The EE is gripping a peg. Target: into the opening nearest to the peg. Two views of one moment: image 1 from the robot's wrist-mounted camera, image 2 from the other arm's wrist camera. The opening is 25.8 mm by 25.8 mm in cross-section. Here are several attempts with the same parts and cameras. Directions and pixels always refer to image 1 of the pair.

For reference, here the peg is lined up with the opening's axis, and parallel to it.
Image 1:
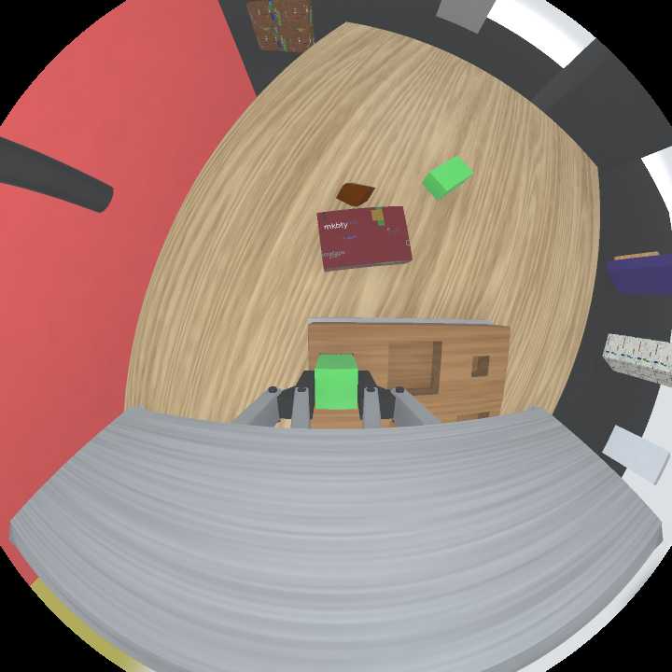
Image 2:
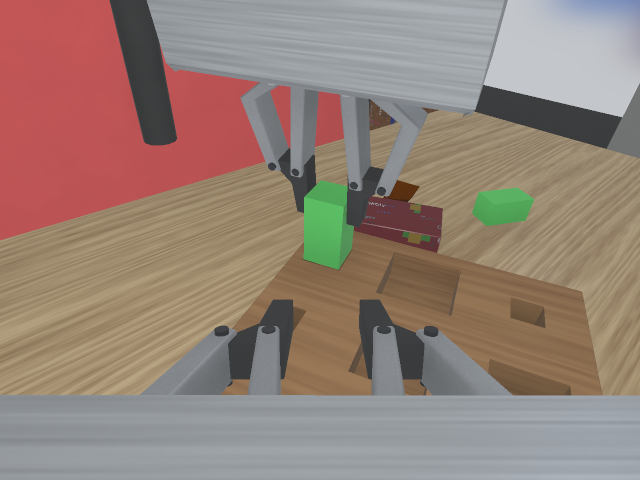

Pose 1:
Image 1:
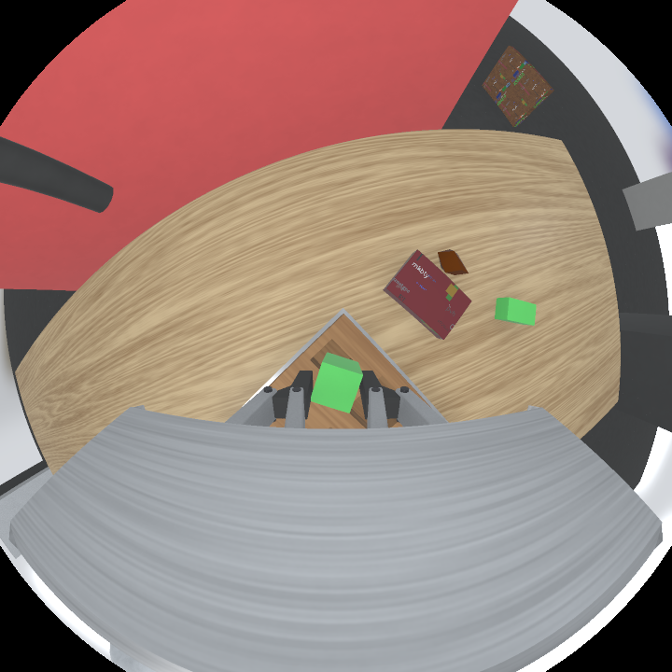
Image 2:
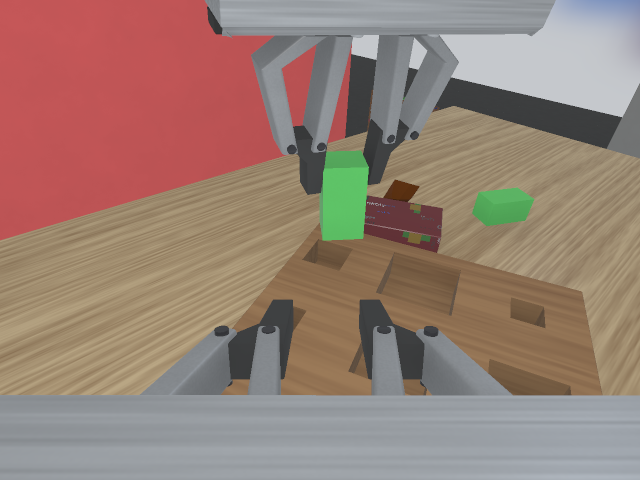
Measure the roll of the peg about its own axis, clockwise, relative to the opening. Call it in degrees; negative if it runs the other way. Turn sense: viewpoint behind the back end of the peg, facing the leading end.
-28.3
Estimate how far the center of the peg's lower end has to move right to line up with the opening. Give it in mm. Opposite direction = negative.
-5.1
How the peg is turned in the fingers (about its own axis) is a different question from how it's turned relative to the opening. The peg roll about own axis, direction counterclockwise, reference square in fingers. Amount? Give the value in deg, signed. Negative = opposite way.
-17.9
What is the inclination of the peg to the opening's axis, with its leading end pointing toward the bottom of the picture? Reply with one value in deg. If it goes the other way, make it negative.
2.1
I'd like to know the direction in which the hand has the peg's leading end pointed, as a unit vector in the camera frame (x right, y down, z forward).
[0.03, -0.06, 1.00]

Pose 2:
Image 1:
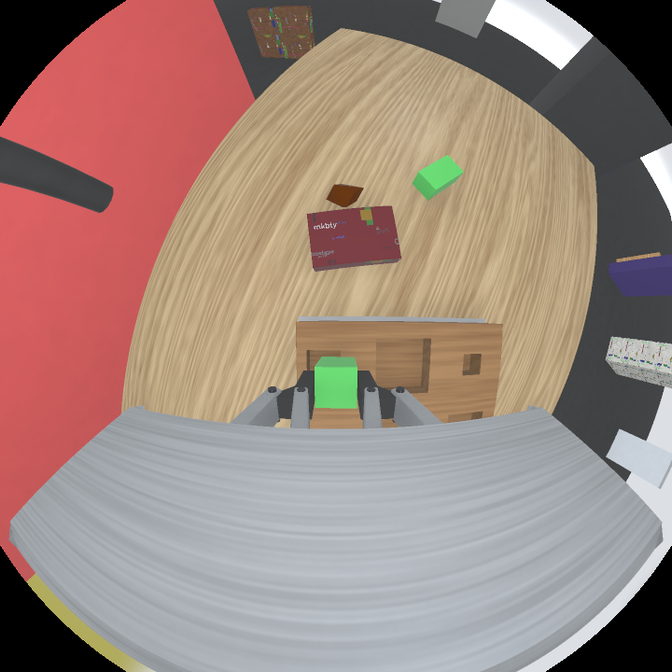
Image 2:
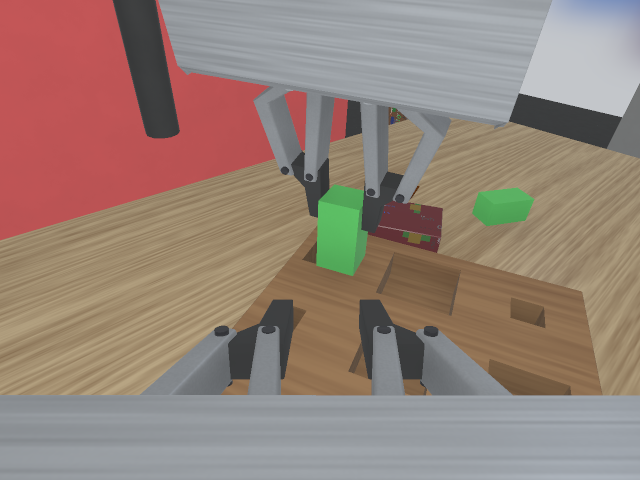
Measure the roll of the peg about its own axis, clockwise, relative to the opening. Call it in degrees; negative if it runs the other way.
0.0
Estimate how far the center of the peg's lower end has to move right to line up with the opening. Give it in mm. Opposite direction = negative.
-10.7
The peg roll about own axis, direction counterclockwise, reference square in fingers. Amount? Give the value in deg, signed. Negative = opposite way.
-0.1
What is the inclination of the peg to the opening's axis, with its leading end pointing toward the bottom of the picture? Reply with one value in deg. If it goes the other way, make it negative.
1.9
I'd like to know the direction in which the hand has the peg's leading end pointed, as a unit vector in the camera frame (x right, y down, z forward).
[0.03, -0.04, 1.00]

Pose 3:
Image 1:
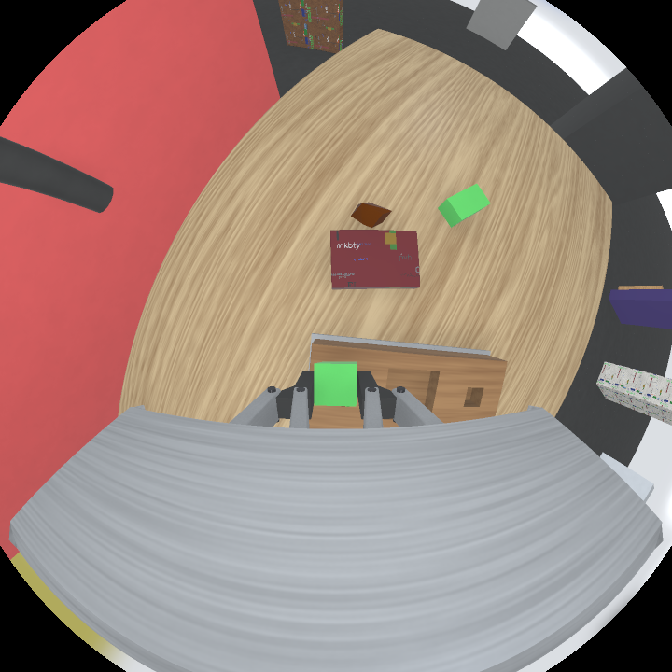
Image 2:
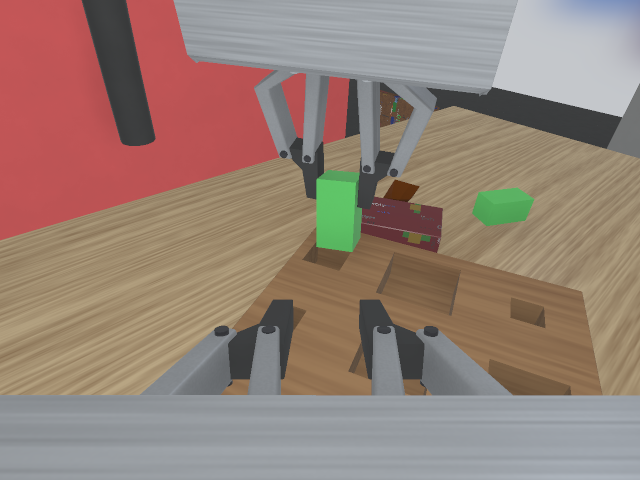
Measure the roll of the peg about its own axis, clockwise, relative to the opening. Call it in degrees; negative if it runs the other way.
-5.6
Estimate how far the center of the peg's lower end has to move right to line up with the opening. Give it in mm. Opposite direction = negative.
-4.2
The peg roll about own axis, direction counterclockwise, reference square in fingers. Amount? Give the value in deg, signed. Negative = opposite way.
-0.4
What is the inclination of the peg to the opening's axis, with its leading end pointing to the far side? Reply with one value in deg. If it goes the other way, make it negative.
10.5
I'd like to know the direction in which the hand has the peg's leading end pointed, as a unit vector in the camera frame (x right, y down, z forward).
[0.08, 0.08, 0.99]

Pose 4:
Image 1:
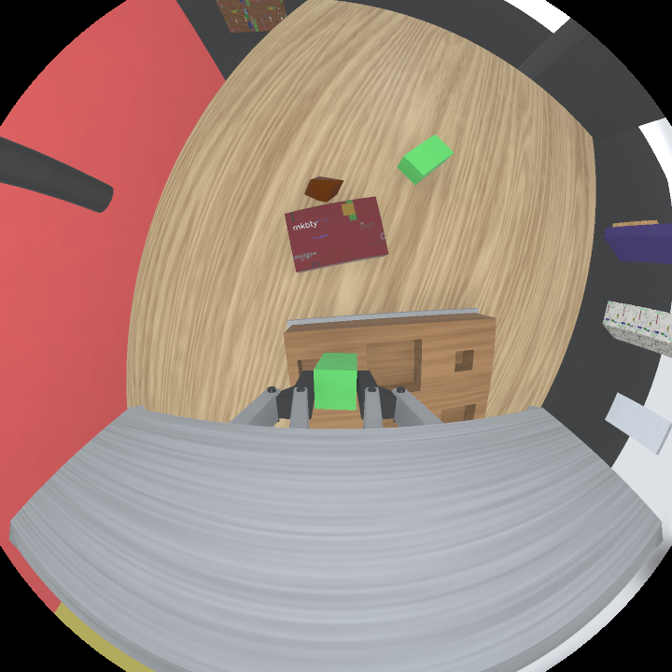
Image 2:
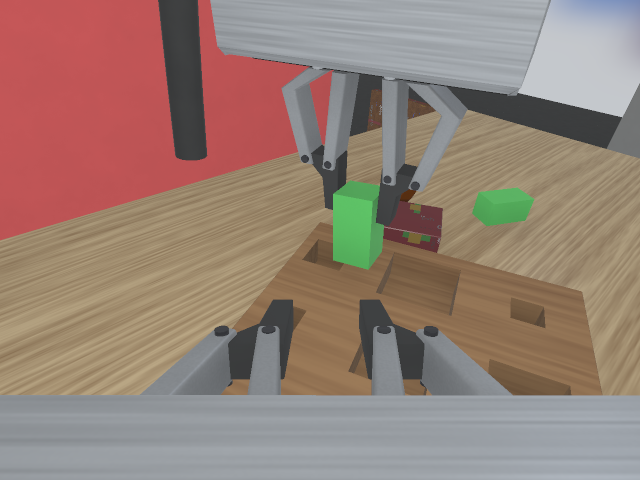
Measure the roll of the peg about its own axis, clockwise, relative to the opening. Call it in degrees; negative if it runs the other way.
4.3
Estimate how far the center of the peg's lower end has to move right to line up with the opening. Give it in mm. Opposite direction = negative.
-18.3
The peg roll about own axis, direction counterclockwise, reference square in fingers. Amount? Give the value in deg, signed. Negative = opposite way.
-0.2
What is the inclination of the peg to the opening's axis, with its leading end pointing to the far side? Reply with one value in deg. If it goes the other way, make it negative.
3.6
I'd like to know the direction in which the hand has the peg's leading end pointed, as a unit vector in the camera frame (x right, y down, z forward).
[0.08, -0.14, 0.99]

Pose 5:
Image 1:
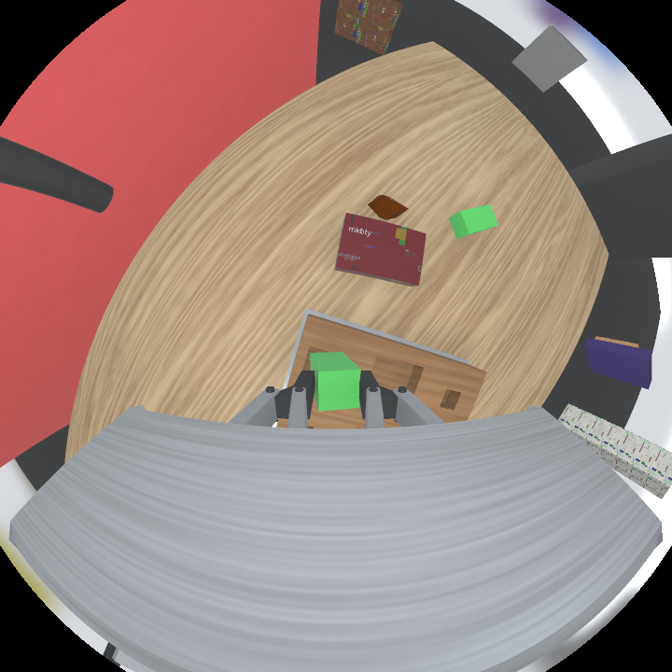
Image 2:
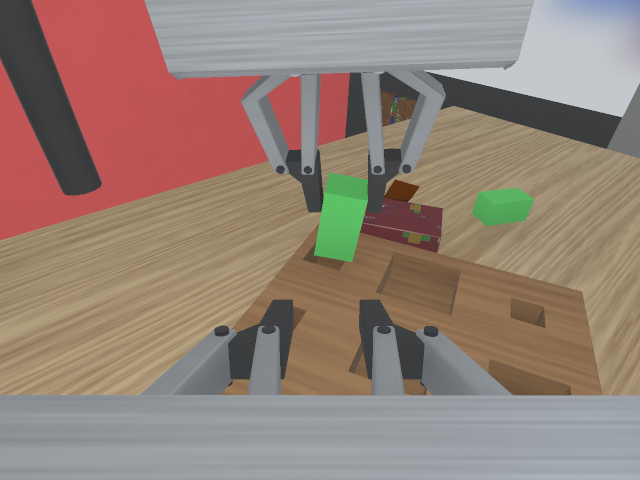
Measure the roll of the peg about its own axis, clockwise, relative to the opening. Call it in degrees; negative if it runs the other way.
-17.3
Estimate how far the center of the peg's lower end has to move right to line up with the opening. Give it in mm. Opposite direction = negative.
-3.9
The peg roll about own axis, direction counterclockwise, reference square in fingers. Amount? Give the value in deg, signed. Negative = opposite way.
-0.4
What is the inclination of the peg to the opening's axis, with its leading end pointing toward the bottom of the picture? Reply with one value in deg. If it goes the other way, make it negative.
-1.9
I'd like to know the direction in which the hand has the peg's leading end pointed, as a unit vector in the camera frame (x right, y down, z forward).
[-0.20, -0.16, 0.97]
